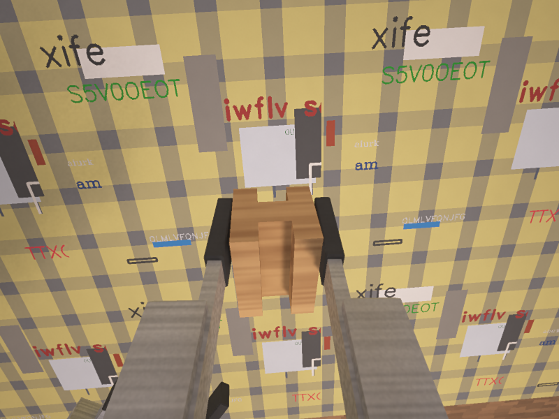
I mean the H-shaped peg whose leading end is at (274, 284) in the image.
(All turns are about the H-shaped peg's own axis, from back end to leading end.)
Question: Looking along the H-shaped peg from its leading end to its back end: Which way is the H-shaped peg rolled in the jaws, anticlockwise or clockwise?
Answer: Clockwise
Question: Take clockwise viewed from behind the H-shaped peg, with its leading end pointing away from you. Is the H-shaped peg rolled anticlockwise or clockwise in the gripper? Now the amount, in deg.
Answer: Anticlockwise, 3°
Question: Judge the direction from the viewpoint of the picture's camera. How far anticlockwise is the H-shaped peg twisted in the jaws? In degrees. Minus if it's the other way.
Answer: +3
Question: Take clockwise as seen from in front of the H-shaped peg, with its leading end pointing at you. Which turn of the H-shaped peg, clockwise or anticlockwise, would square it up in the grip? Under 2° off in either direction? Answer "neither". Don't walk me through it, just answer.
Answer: Anticlockwise
